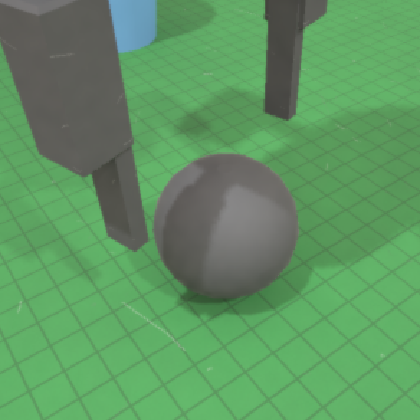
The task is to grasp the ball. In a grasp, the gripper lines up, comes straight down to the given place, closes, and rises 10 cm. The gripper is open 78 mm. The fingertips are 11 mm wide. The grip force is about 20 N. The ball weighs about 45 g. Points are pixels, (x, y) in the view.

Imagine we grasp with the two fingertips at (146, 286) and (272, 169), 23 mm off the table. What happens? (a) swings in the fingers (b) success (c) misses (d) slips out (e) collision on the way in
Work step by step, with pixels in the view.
Way in: clear.
The fingers overlap it by 29 mm from their tips.
Width at the pads: 52 mm
Once gripped, the pads press on it head-on.
Weight: about 45 g
Center of mass: (225, 226), 6 mm horizontally from the middle of where it's gripped
The pads can hold that.
Answer: b
